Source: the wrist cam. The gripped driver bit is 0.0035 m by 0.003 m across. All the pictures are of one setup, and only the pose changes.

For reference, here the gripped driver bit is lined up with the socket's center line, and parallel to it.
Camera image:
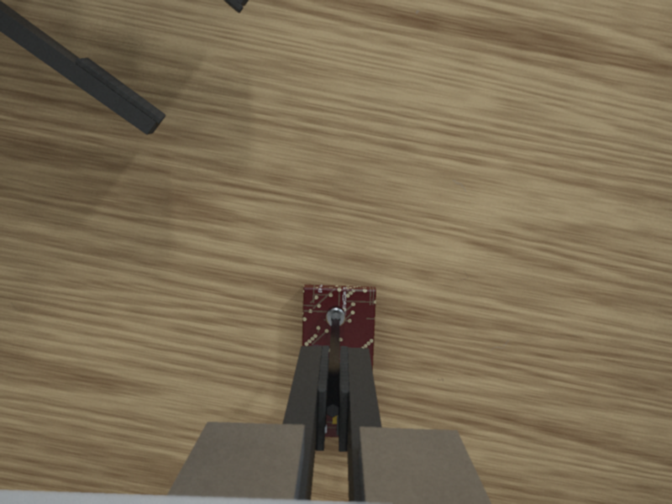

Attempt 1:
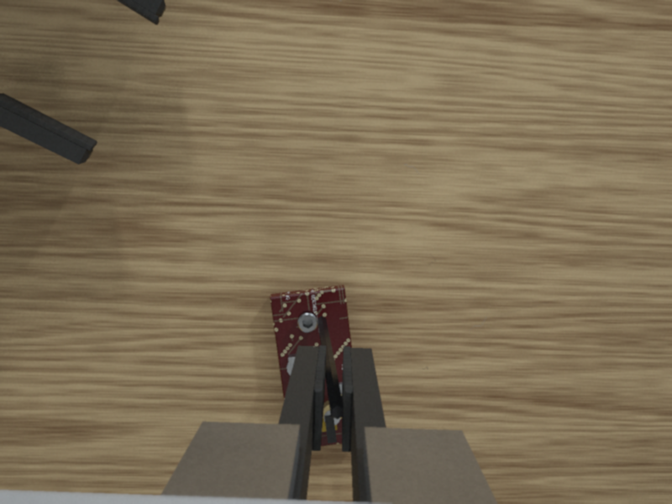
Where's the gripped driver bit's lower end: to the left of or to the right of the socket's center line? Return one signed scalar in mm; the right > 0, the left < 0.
+5.0

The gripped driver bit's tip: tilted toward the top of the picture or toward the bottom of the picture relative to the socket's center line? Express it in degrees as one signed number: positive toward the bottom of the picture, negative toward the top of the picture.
-2

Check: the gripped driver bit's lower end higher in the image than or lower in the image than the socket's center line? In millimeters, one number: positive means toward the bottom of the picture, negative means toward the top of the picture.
-1.0

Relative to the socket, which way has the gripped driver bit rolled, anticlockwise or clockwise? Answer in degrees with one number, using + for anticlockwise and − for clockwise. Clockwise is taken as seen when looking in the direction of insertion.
-6
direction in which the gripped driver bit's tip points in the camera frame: [-0.07, -0.15, 0.99]

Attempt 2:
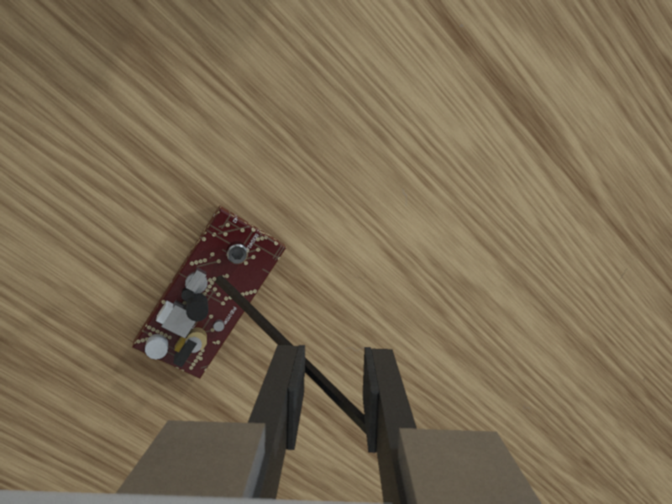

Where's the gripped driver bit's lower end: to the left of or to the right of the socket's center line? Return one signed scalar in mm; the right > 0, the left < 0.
-7.5

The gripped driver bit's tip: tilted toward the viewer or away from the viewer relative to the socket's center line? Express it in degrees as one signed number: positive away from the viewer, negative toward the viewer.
-20

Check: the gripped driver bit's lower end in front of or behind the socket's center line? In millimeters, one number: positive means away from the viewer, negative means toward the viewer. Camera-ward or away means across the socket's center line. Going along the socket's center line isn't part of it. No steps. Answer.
+3.2

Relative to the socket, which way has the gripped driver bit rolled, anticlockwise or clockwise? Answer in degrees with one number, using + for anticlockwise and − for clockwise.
+14
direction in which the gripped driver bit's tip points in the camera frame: [-0.63, -0.46, 0.62]

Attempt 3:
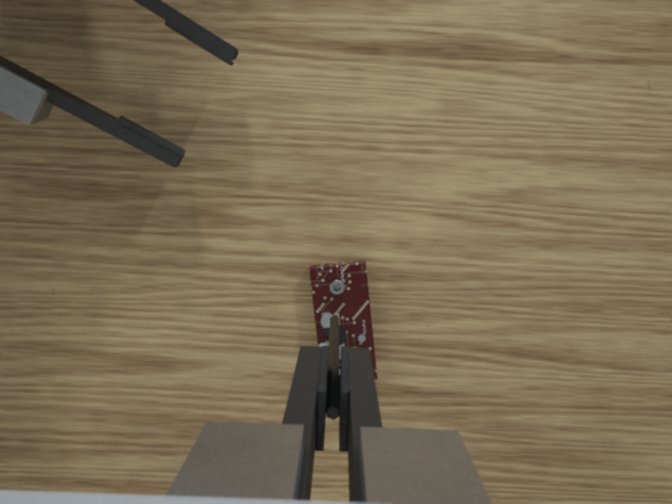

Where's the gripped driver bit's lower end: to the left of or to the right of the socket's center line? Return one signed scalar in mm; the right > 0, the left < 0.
-0.7

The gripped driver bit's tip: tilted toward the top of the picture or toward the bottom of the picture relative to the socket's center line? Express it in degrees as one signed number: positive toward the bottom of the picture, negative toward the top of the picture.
-1

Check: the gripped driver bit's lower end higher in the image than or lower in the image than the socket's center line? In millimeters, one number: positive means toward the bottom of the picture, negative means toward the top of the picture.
-1.8
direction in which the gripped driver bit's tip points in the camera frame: [0.00, -0.15, 0.99]
